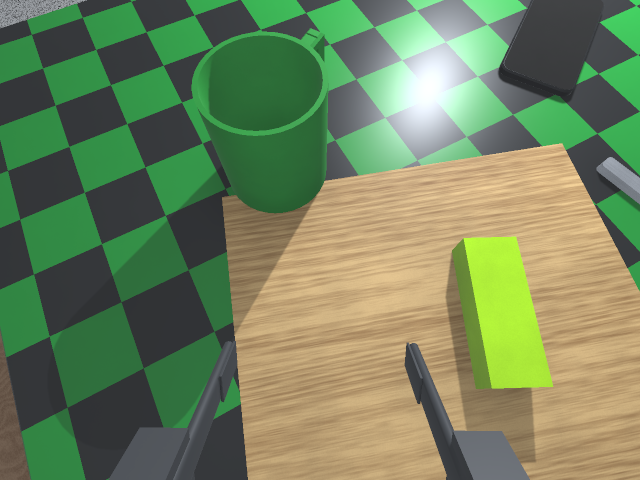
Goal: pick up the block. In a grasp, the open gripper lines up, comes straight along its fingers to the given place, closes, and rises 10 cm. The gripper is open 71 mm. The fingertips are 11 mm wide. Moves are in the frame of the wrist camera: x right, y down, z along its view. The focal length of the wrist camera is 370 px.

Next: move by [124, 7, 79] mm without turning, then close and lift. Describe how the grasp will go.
The fingers miss it, and close on air.

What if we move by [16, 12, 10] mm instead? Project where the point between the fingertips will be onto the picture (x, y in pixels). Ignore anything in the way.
[356, 374]

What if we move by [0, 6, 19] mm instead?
[320, 352]

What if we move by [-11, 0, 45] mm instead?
[299, 327]
